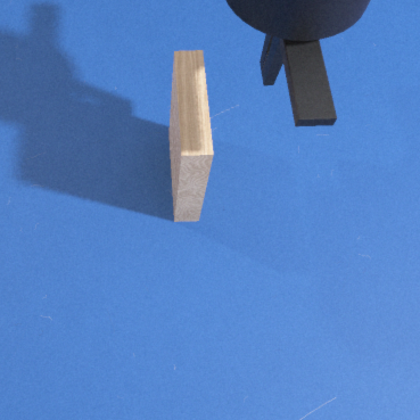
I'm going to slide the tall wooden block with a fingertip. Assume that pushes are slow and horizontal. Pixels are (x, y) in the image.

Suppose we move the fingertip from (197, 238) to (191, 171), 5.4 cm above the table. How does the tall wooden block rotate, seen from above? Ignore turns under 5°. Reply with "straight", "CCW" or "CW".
straight
